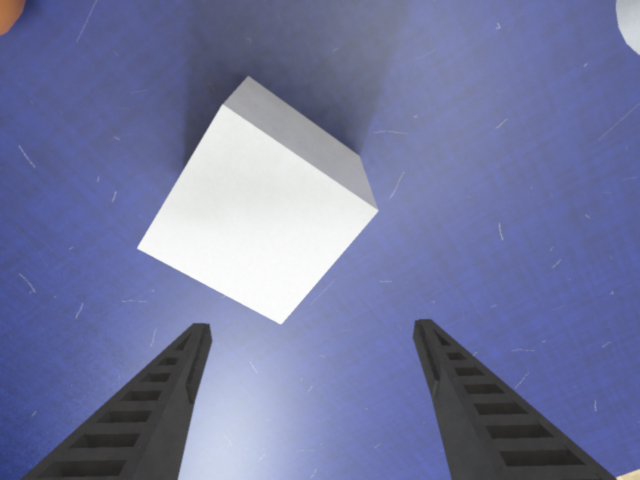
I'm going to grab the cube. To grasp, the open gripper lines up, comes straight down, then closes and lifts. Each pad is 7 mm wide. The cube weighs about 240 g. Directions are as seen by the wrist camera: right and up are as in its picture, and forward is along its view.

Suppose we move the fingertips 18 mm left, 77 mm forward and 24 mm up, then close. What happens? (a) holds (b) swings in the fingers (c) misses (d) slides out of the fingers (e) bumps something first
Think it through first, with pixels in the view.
Open fingertips: [215, 243] and [336, 241]
Their height above the table: 34 mm
Way in: a finger hits the cube at [197, 279].
Answer: e

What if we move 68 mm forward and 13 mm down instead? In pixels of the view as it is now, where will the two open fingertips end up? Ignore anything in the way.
[251, 326] and [379, 324]

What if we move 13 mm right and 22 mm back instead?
[244, 353] and [493, 349]

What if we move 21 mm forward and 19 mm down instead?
[227, 376] and [399, 373]
